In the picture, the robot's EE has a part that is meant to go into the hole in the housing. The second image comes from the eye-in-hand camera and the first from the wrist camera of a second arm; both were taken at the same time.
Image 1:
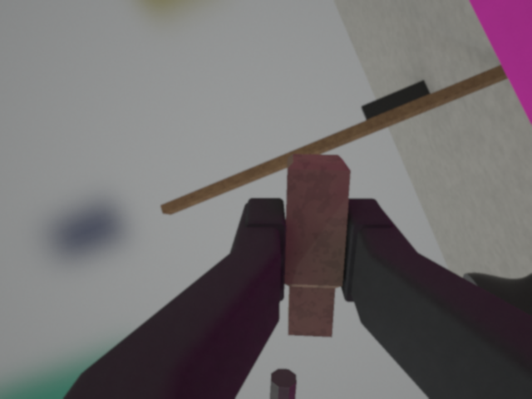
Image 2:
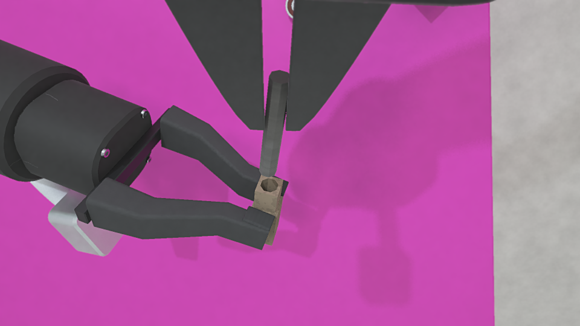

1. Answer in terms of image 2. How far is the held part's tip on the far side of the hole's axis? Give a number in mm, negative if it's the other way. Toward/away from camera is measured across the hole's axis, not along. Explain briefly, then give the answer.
Image 2: tip at (267, 170), hole at (269, 185)
Image 1: tip at (283, 377), hole at (308, 323)
Let g be the gap along the axis, d the offset away from image 2's camera, and s the offset to the right in image 2
s ≈ -1.6 mm
In image 2 it looks 6.7 mm out along the axis: 0.63 g + 0.78 d + 0.01 s = 6.7
In image 1 it looks -6.8 mm across the axis (right is positive): 0.99 d + 0.11 s = -6.8
Solving: g = 18.9 mm, d = -6.7 mm
So: -6.7
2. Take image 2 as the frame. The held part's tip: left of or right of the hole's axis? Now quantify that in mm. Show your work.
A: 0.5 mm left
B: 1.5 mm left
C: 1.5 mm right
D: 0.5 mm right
Tip at (267, 170), hole at (269, 185)
Gap along the axis ≈ 18.9 mm
Pushed straight in, it lands at (265, 194)
Its miss has a component of 3.0 px left
Scale that way ≈ 1.94 px/mm
Offset = 3.0 / 1.94 = 1.5 mm
So: B
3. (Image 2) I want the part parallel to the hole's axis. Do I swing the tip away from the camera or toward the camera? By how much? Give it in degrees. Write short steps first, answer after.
If it were straight, the part would be seen about 41° from end-on
It's seen about 39° from end-on
Its back end leans 41 - 39 = 2° toward the camera, so its tip points away from the camera
So: 2° toward
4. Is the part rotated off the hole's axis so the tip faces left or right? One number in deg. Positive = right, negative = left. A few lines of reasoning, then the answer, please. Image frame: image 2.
Tip at (267, 170)
50 mm back along its center line: (279, 83)
If it were straight, that would be at (278, 80)
The difference has a component of 1.7 px right
At about 2.76 px/mm, that's 1.7 / 2.76 = 0.6 mm
Its back end leans asin(0.6 / 50) = 1° that way, so its tip points left
So: -1
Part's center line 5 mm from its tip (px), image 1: (282, 391)
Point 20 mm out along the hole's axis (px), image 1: (306, 381)
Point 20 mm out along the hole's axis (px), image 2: (272, 159)
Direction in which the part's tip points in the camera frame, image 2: [-0.13, 0.65, 0.75]
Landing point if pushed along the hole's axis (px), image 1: (285, 323)
